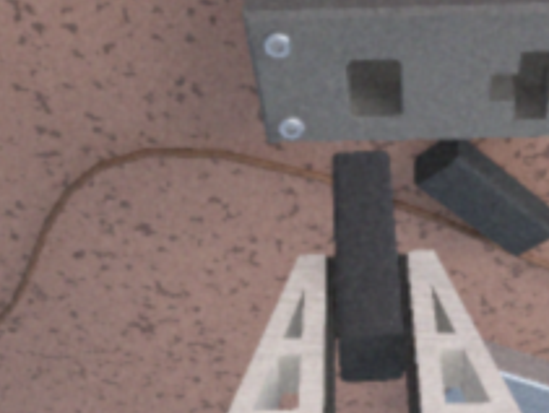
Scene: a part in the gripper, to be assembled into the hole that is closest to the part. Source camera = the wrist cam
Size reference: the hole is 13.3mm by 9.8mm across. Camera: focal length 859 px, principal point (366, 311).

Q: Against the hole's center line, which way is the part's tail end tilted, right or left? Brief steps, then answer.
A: Tip at (361, 179)
30 mm back along its center line: (369, 329)
If it were straight, that would be at (356, 329)
The difference has a component of 13.7 px right
At about 6.84 px/mm, that's 13.7 / 6.84 = 2.0 mm
Its tail end leans asin(2.0 / 30) = 4° that way, so its tip points left
Answer: right
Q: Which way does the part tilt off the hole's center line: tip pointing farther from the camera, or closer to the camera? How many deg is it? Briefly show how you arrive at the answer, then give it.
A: If it were straight, the part would be seen about 46° from end-on
It's seen about 47° from end-on
Its tail end leans 47 - 46 = 1° farther from the camera, so its tip points closer to the camera
Answer: closer, 1 degree
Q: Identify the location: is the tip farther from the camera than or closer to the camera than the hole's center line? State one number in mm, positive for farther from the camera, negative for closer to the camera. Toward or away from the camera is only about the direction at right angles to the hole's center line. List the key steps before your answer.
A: Tip at (361, 179), hole at (374, 90)
Gap along the axis ≈ 22.4 mm
Pushed straight in, it lands at (364, 88)
Its miss has a component of 1.8 px closer to the camera
Scale that way ≈ 4.32 px/mm
Offset = 1.8 / 4.32 = 0.4 mm
Answer: -0.4
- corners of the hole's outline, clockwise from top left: (345, 61), (400, 60), (401, 117), (349, 118)
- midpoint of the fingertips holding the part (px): (367, 265)
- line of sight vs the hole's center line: 41 degrees
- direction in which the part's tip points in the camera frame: [-0.04, -0.82, 0.57]
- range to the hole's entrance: 16.1 cm
